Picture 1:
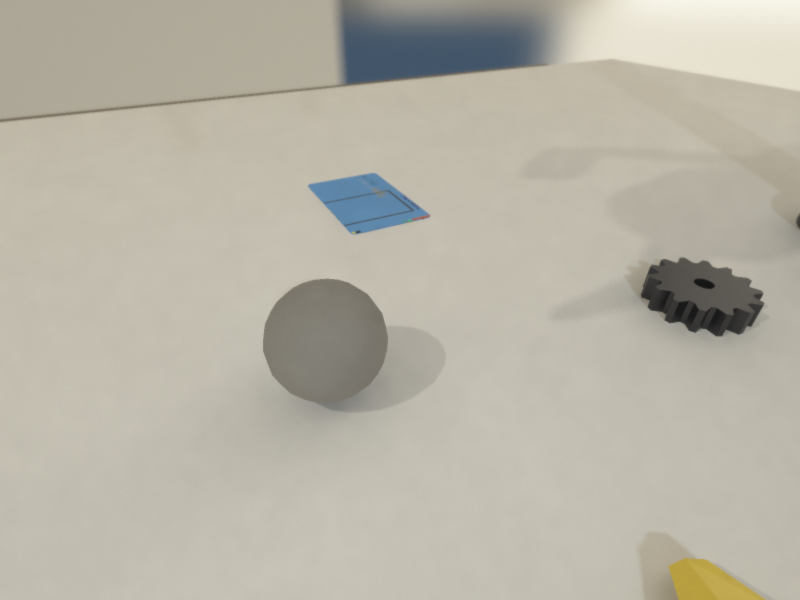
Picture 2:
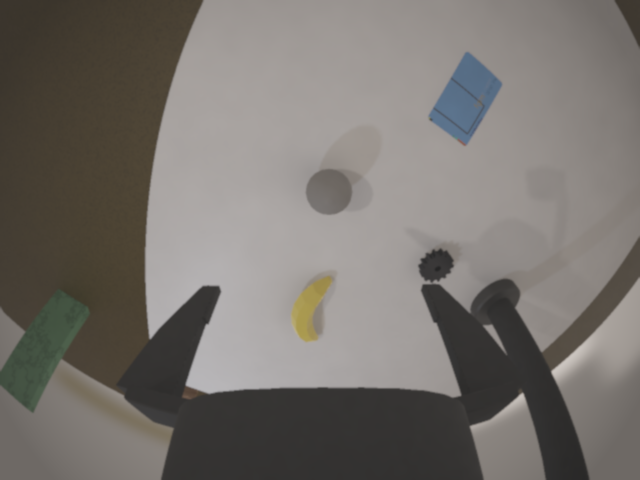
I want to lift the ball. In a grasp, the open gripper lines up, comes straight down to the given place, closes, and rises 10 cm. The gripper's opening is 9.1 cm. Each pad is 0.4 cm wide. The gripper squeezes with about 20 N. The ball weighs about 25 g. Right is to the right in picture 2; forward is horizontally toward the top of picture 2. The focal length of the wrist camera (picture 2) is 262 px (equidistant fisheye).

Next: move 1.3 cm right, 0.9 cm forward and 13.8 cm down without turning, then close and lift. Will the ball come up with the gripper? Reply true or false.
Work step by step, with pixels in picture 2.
Open fingertips: (282, 172) and (385, 172)
Their height above the table: 2.6 cm
Way in: clear.
The fingers overlap it by 0.4 cm from their tips.
They only catch its edge, so the first finger pushes it aside.
Answer: false

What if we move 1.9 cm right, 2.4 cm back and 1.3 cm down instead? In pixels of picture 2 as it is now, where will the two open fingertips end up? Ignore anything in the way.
(270, 306) and (434, 302)

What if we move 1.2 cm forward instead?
(214, 268) and (427, 266)

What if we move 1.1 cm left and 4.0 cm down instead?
(223, 241) and (382, 240)

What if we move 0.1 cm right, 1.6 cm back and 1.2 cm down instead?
(236, 296) and (410, 294)
